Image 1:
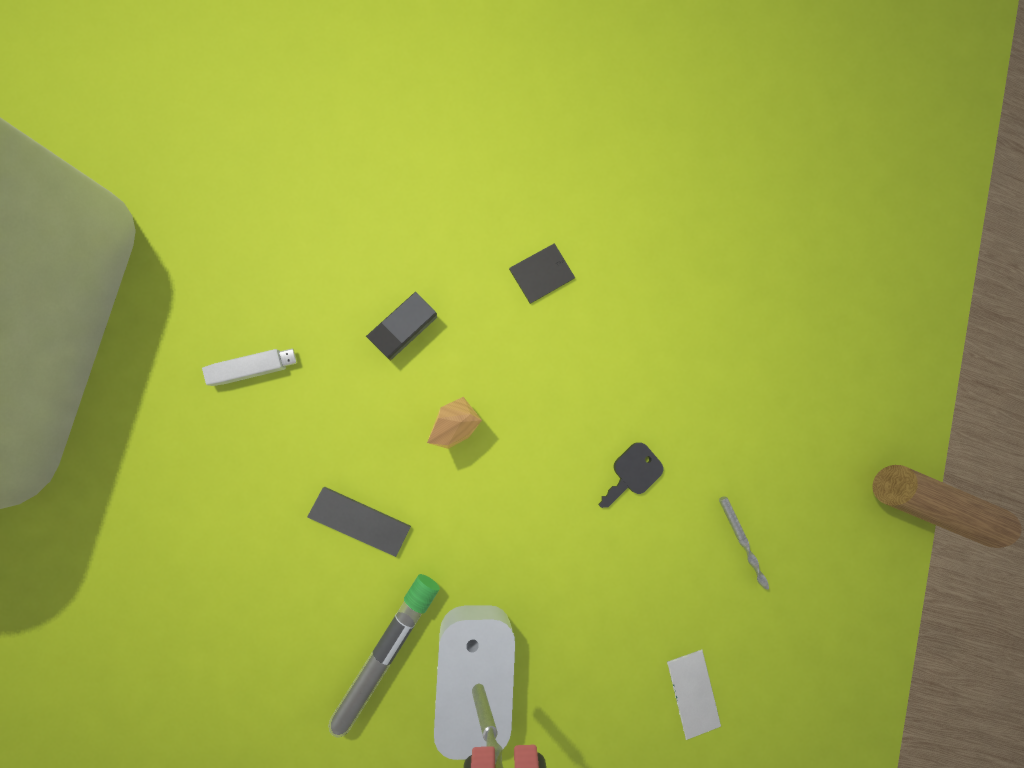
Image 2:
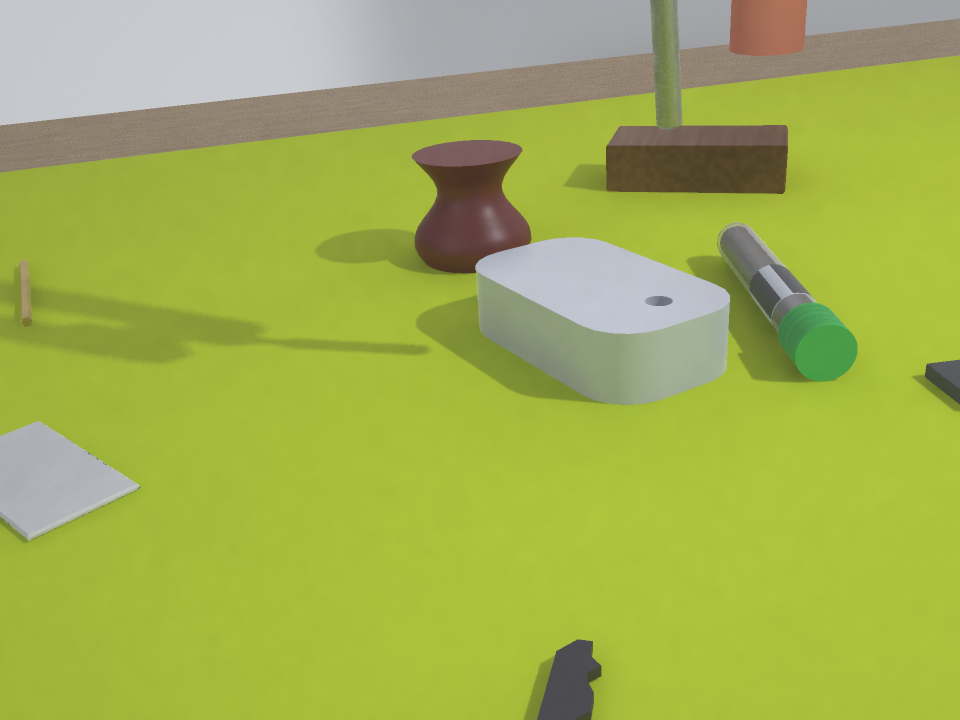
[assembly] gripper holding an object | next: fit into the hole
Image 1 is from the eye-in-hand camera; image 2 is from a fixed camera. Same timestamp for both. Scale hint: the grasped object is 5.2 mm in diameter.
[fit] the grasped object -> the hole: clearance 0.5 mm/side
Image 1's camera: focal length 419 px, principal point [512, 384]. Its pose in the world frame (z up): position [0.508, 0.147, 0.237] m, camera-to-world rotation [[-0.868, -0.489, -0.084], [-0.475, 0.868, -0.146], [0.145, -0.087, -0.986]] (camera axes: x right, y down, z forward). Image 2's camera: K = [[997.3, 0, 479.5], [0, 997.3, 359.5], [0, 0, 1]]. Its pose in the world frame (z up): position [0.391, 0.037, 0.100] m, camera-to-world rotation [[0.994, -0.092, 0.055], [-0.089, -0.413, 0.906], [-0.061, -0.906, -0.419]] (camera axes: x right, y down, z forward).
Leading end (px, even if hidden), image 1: [477, 689]
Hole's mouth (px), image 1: [472, 645]
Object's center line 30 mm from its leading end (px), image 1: [492, 743]
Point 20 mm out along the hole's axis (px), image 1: [474, 669]
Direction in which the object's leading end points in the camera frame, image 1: [-0.24, 0.10, 0.96]
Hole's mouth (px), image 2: [658, 301]
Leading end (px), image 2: [669, 126]
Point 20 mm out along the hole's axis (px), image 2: [660, 213]
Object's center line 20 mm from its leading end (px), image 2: [664, 25]
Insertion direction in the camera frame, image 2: [0.06, 0.91, 0.42]
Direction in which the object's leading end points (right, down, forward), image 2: [0.14, 0.87, 0.48]
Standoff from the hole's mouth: 38.9 mm
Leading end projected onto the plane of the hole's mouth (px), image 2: [666, 304]
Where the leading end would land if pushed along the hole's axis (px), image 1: [472, 640]
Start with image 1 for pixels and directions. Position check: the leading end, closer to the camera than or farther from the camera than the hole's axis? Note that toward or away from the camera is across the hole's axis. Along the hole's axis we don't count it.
Closer
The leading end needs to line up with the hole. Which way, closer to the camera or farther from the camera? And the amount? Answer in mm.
Farther, 2.6 mm
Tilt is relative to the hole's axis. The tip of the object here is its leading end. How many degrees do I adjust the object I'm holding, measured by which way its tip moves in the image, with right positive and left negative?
6°
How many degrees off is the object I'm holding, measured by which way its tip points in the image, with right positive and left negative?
-6°
